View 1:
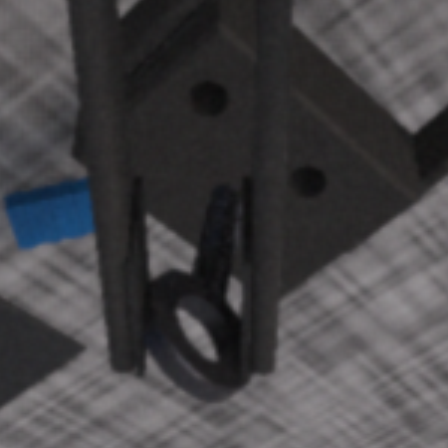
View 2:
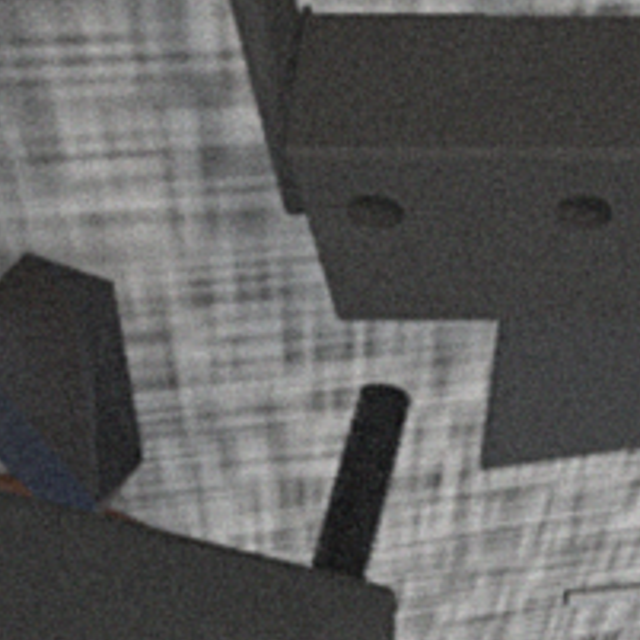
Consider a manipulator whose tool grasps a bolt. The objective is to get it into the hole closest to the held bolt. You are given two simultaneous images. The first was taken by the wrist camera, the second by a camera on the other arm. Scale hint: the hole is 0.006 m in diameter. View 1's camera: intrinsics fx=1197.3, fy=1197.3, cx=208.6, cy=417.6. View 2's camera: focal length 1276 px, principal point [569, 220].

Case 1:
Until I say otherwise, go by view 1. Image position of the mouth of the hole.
[208, 99]
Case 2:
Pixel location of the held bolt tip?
[227, 199]
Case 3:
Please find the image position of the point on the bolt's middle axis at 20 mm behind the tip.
[207, 288]
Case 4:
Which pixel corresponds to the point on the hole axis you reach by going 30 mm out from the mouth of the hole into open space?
[201, 238]
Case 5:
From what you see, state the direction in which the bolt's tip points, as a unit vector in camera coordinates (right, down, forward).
[0.13, -0.67, 0.73]
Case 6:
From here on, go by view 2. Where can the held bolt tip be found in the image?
[386, 394]
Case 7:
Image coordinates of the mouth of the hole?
[374, 212]
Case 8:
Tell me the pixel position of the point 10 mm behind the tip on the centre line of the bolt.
[357, 498]
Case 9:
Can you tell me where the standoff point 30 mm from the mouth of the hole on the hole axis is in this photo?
[342, 499]
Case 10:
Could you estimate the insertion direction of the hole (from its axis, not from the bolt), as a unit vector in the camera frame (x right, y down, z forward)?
[0.00, -0.83, 0.56]
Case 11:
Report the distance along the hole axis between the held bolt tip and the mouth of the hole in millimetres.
20.6 mm
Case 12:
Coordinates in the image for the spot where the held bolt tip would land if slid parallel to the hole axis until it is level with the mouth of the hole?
[404, 205]
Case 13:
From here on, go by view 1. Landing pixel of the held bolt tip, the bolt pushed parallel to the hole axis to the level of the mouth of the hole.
[230, 107]
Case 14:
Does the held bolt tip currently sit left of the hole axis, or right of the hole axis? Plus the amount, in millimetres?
3.2 mm right
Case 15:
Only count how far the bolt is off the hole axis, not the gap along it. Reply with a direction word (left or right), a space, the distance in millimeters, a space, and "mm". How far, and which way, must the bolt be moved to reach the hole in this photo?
left 3.2 mm
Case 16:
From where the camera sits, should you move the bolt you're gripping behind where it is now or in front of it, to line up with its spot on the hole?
In front
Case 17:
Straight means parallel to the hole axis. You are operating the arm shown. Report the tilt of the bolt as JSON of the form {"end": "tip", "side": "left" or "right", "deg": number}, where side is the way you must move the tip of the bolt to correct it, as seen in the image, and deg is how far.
{"end": "tip", "side": "left", "deg": 6}
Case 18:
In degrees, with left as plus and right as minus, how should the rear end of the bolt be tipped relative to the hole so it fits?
-6°
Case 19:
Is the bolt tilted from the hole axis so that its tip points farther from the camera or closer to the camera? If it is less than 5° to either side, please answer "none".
Farther
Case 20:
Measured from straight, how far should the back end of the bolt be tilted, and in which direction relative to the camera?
7°, away from the camera
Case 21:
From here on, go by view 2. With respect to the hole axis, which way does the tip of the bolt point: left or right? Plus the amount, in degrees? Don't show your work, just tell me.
9° right
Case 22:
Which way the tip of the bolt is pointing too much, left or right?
It points too much to the right.
